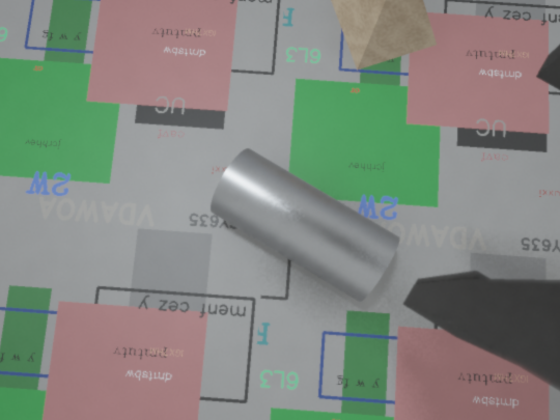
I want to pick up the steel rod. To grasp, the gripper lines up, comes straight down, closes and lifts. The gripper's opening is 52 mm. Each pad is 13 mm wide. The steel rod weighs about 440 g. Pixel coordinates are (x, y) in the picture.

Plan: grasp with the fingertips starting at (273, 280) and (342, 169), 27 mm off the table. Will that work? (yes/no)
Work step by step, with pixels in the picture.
Way in: clear.
The fingers overlap it by 5 mm from their tips.
They meet a corner or a slope.
That's too steep for friction to hold.
Answer: no
